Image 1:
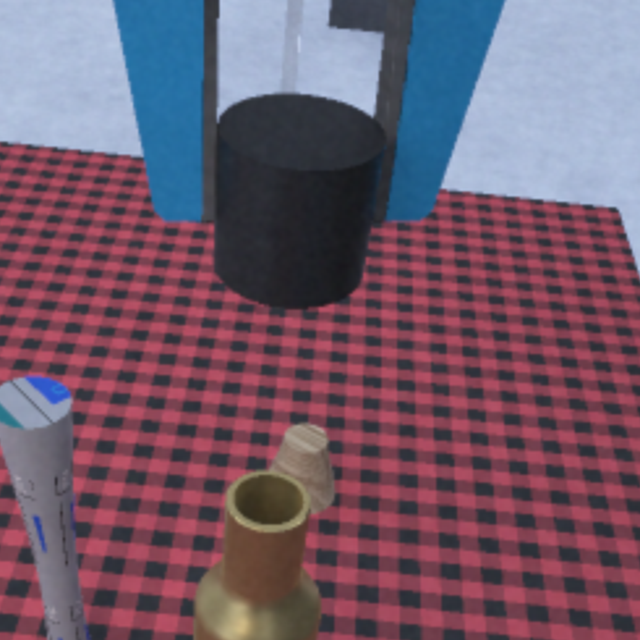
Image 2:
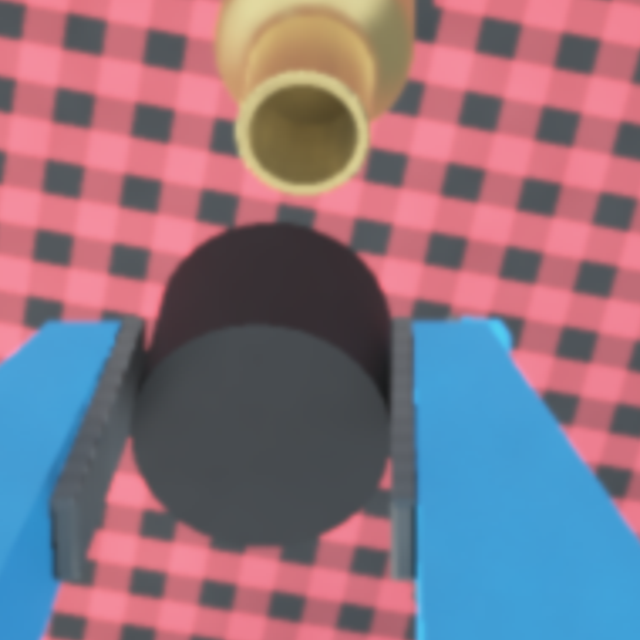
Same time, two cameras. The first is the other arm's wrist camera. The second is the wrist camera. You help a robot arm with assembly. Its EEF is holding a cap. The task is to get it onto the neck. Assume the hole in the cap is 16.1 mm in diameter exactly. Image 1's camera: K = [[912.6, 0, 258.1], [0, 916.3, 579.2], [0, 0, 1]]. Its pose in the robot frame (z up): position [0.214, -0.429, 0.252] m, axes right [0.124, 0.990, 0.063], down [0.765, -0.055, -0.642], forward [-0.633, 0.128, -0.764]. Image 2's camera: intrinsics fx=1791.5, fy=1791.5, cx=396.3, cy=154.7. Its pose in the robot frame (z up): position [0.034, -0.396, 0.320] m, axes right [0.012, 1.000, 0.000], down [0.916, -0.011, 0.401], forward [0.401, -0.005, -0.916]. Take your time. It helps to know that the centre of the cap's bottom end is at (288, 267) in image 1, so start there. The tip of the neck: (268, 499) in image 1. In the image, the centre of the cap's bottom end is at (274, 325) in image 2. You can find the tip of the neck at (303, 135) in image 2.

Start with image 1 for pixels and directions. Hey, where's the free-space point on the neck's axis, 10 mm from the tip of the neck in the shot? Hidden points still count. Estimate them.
(273, 454)

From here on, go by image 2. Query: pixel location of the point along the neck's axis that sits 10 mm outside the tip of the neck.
(298, 174)

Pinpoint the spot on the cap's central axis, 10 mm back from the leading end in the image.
(267, 387)

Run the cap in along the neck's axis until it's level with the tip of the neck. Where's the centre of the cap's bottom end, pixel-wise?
(299, 130)

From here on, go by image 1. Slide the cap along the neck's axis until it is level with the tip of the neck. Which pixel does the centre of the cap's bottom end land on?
(266, 497)

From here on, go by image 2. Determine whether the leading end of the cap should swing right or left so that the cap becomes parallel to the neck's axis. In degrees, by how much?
0.2 degrees right
